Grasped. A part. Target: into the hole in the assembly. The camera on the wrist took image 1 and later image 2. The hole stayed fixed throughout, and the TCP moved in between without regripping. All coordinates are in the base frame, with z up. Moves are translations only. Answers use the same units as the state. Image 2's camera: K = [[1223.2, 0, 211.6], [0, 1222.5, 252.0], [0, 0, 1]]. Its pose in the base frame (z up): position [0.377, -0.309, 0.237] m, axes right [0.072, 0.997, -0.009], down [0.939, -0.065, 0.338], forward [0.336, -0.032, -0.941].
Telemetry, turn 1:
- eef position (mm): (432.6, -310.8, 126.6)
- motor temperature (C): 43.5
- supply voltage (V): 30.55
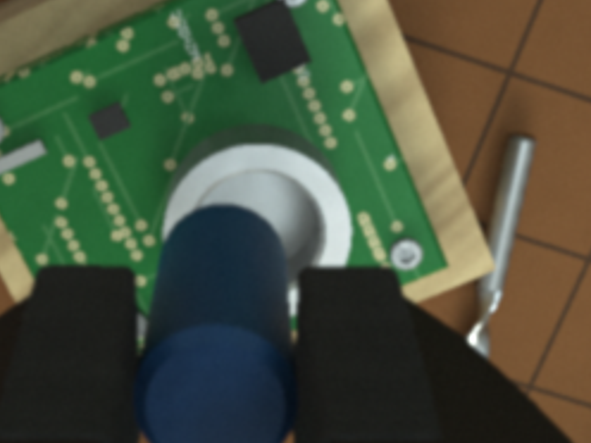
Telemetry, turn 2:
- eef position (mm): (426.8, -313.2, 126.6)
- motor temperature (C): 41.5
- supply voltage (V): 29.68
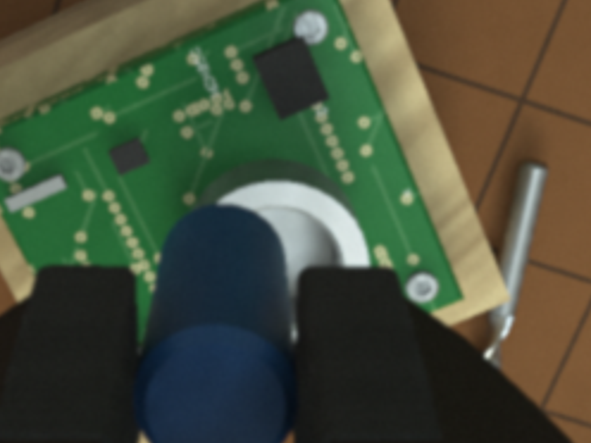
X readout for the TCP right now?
426.8 mm

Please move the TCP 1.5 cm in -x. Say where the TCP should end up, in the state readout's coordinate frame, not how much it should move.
(411.8, -313.2, 126.6)
